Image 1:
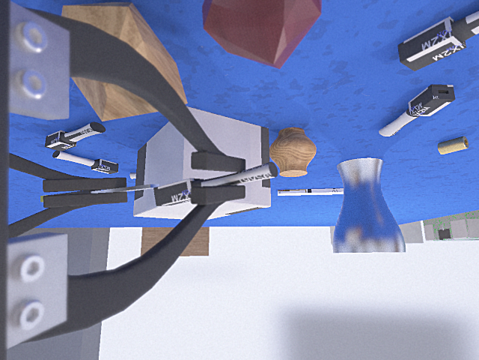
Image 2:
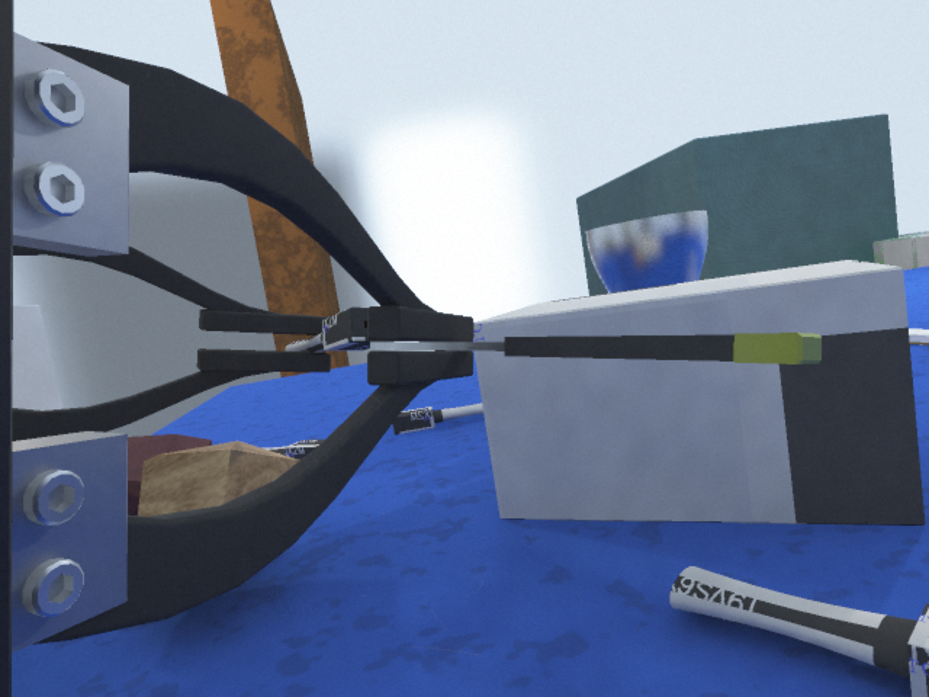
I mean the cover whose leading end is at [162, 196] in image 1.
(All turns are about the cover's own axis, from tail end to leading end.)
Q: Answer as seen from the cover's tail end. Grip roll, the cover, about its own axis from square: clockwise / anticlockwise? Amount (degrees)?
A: 2° clockwise

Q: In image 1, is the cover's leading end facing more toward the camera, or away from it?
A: away

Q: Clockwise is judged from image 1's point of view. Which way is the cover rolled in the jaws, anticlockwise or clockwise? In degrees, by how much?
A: 2° clockwise

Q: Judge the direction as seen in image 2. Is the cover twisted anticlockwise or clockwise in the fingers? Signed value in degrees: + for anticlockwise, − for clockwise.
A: 2
